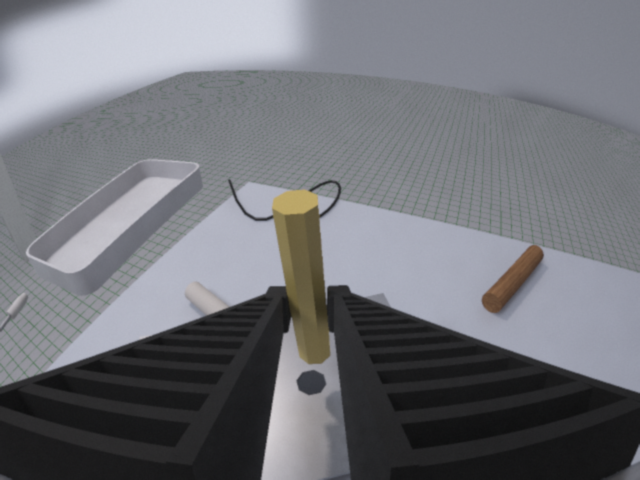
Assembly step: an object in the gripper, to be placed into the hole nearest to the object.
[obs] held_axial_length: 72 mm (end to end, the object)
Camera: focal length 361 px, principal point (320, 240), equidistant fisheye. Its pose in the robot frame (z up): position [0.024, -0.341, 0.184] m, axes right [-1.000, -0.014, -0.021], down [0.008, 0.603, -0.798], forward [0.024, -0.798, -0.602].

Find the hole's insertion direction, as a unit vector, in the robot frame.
[0.00, 0.00, -1.00]
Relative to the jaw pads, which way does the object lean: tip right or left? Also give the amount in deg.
Right, 3.8 deg
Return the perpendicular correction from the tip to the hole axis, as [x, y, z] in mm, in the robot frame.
[2.4, 0.8, 0.0]
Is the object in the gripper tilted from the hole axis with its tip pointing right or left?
Right
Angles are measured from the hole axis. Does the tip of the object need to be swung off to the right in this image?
No.
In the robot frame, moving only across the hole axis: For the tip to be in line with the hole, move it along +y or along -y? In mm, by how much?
+y, 0.8 mm
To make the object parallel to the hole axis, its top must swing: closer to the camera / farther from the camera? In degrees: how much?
Farther, 0.4 deg
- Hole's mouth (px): (311, 382)
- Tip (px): (314, 351)
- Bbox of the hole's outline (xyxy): [296, 370, 326, 395]
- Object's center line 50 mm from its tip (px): (302, 261)
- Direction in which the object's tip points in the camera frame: [0.07, 0.79, 0.61]
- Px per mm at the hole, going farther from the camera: 1.8
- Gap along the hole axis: 24.5 mm
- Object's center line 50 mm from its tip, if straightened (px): (310, 260)
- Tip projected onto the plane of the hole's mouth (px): (316, 380)
